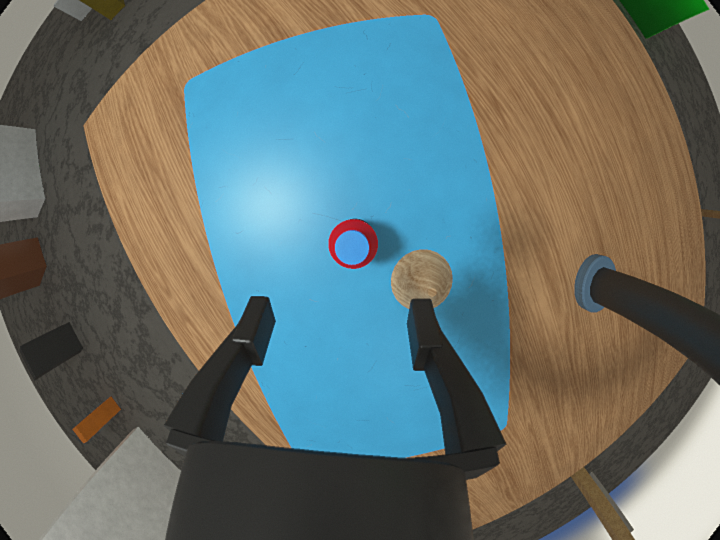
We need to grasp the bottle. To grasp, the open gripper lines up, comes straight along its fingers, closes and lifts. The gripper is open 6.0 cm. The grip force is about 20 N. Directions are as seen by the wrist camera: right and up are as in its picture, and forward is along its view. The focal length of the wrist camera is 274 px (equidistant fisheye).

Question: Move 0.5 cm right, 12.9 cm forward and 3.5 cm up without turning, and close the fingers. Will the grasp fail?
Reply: No.

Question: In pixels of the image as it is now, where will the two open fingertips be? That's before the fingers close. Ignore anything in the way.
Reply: [322, 251] and [388, 251]
